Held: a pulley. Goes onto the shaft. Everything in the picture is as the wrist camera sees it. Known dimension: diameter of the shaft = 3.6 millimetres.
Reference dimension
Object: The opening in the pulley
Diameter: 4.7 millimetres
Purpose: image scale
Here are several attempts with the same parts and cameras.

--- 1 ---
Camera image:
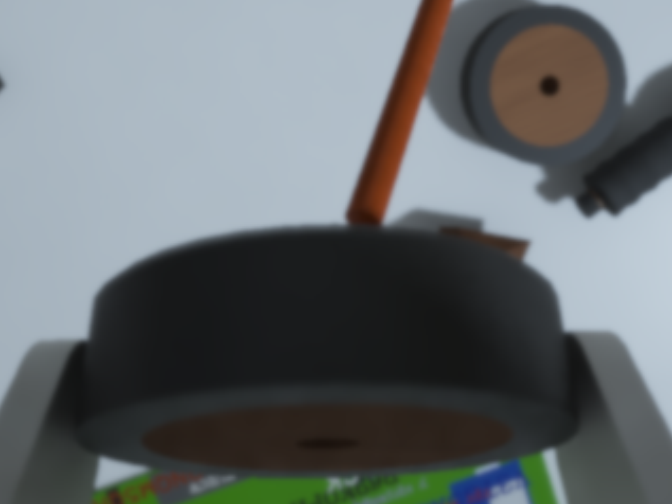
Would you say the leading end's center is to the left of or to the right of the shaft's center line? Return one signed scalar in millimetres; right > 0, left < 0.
-0.5

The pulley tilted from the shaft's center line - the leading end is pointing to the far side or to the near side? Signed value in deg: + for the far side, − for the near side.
-5.8

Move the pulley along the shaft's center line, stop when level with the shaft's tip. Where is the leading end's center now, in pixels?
[360, 212]

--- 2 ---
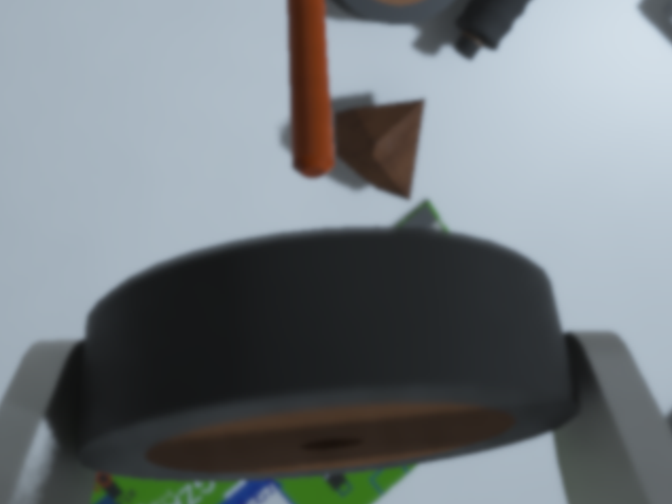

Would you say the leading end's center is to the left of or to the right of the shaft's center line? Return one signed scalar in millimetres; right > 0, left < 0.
0.1

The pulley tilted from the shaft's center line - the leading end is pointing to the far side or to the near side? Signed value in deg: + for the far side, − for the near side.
-0.5

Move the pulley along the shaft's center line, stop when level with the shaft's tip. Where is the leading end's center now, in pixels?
[315, 194]
